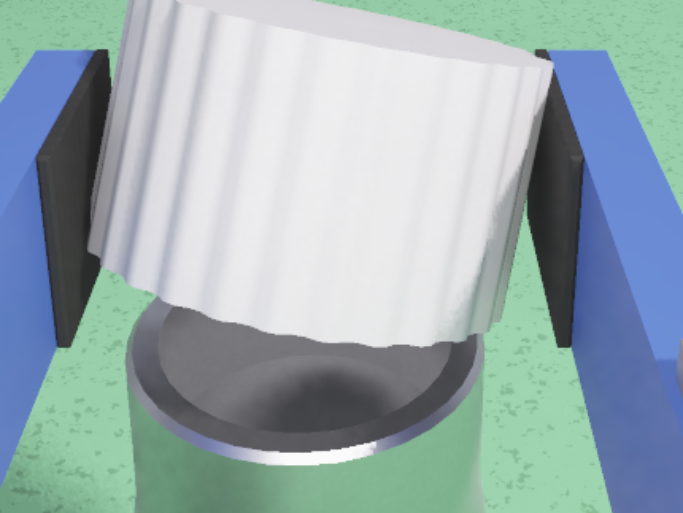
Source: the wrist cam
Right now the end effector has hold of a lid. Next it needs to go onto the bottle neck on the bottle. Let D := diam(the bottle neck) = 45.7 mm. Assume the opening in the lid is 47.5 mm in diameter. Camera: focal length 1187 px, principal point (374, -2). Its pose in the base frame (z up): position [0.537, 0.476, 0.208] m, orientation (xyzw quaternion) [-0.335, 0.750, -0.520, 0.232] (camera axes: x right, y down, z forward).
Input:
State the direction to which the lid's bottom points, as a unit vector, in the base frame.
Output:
[-0.09, 0.34, -0.94]
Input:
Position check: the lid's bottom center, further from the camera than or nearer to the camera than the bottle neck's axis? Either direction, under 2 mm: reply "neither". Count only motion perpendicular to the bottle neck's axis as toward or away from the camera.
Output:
neither
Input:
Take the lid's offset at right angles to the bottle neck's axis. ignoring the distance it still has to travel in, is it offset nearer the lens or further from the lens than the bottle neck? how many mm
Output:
nearer the lens, 1 mm
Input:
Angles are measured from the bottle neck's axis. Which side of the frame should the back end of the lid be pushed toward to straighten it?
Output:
Left
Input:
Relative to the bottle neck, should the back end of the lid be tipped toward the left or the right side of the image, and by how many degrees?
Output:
Toward the left side, 12.4 degrees
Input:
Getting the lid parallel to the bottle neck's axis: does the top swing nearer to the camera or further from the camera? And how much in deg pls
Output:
Nearer, 16.5°
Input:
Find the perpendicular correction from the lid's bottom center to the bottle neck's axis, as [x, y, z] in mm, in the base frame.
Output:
[0.0, -1.3, 0.0]
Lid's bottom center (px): (296, 264)
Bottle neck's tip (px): (306, 331)
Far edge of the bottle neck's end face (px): (303, 239)
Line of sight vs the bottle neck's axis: 53.9°
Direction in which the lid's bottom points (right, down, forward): [-0.19, 0.98, 0.05]
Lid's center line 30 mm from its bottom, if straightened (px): (290, 41)
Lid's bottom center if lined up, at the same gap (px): (304, 260)
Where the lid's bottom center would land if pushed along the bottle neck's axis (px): (298, 335)
